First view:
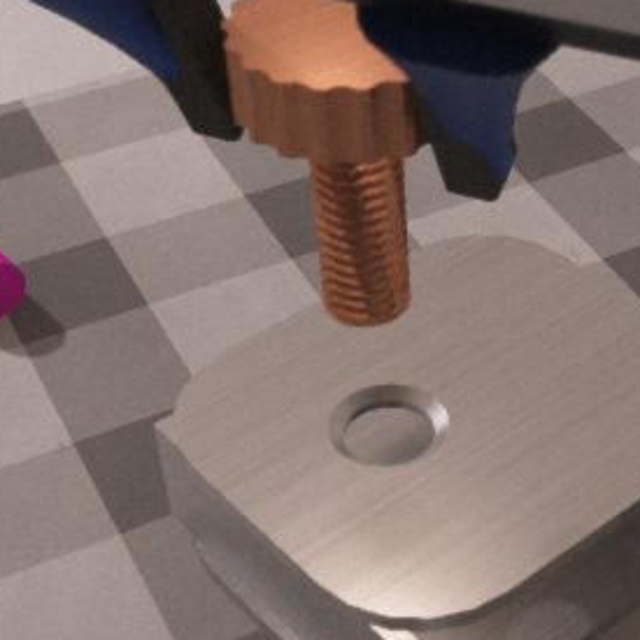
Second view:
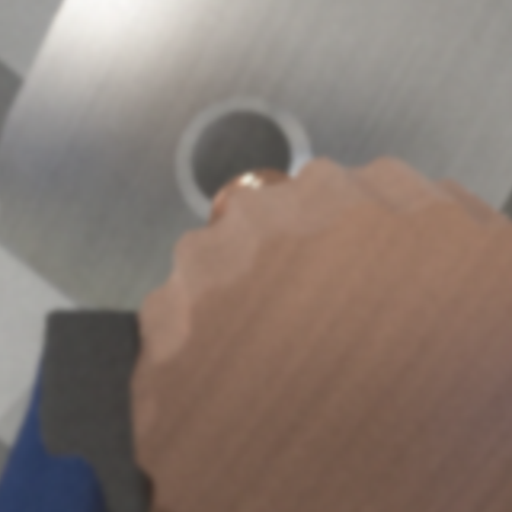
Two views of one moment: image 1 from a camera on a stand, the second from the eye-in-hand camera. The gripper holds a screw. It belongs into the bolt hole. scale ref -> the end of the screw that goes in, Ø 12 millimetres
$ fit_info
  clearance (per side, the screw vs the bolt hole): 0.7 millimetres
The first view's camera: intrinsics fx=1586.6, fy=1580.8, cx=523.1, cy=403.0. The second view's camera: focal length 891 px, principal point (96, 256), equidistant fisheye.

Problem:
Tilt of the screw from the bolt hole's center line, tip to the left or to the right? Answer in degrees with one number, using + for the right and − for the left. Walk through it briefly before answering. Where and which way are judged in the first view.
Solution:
Tip at (366, 301)
30 mm back along its center line: (352, 109)
If it were straight, that would be at (352, 109)
The difference has a component of 0.0 px to the left
At about 8.35 px/mm, that's 0.0 / 8.35 = 0.0 mm
Its rear end leans asin(0.0 / 30) = 0° that way
Answer: 0
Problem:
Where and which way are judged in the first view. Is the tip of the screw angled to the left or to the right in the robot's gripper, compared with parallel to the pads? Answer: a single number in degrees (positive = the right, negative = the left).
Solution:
0
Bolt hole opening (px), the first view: (388, 424)
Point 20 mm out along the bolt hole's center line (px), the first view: (381, 318)
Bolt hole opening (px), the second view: (244, 164)
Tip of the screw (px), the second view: (263, 225)
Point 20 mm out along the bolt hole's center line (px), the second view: (273, 208)
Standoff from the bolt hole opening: 23.2 mm
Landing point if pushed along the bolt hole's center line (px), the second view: (231, 170)
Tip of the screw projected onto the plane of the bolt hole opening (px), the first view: (375, 425)
